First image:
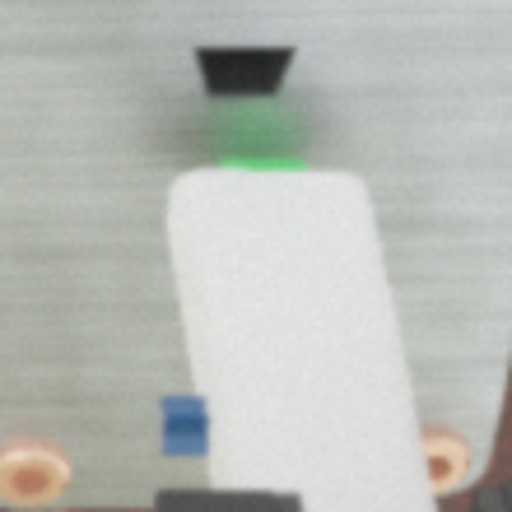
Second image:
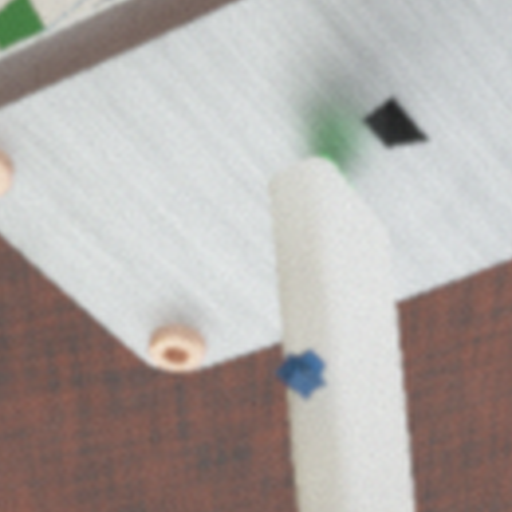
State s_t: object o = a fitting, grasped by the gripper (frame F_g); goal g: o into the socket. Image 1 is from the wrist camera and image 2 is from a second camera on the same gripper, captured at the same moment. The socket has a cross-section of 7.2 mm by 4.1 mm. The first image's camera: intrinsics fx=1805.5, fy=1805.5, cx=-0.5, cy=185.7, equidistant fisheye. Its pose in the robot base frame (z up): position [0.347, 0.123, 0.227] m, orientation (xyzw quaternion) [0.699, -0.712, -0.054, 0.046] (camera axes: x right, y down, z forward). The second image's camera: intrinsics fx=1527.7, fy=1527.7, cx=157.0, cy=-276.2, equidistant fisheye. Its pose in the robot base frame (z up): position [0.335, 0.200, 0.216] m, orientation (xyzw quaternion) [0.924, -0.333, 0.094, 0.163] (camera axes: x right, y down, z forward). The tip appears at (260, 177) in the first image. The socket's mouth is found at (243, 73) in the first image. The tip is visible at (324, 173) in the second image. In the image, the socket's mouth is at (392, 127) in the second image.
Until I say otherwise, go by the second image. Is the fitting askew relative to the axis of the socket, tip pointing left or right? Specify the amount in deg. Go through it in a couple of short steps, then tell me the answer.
Tip at (324, 173)
30 mm back along its center line: (347, 408)
If it were straight, that would be at (313, 426)
The difference has a component of 33.8 px right
At about 11.81 px/mm, that's 33.8 / 11.81 = 2.9 mm
Its tail end leans asin(2.9 / 30) = 6° that way, so its tip points left
=> 6° left

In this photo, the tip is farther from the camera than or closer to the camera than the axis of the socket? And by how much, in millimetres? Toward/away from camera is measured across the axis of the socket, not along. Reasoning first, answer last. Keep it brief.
The second image: tip at (324, 173), socket at (392, 127)
The first image: tip at (260, 177), socket at (243, 73)
Let g be the gap along the axis, d the offset away from the second image's camera, and s the offset to the right in the second image
s ≈ -6.6 mm
In the second image it looks 4.6 mm out along the axis: 0.72 g + 0.7 d + 0.02 s = 4.6
In the first image it looks -0.3 mm across the axis (right is positive): 0.71 d + 0.7 s = -0.3
Solving: g = 0.7 mm, d = 6.1 mm
=> 6.1 mm farther
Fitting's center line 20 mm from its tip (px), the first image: (290, 326)
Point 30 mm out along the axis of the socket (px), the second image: (393, 381)
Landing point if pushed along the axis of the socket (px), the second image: (324, 168)
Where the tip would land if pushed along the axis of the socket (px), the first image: (259, 172)
